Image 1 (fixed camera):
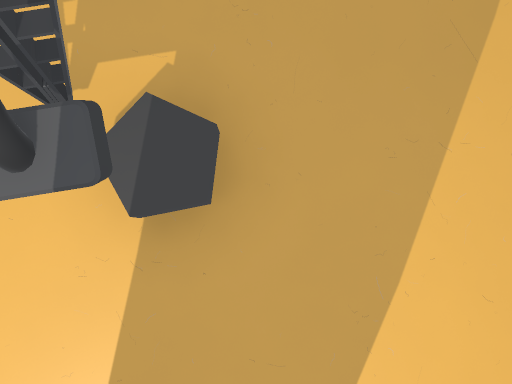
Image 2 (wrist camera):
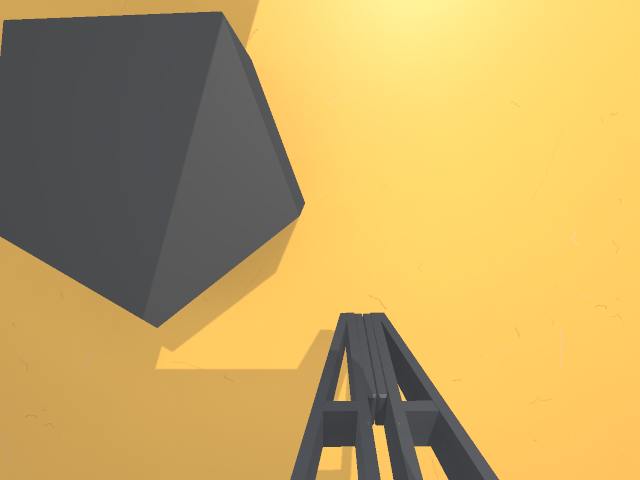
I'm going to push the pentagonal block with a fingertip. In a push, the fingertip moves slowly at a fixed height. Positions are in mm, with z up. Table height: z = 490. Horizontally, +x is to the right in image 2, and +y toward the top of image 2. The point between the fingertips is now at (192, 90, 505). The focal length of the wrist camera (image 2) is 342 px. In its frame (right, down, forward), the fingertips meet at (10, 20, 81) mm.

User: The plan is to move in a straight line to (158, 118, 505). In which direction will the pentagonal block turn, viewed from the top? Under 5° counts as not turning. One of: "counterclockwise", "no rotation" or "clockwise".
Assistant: no rotation
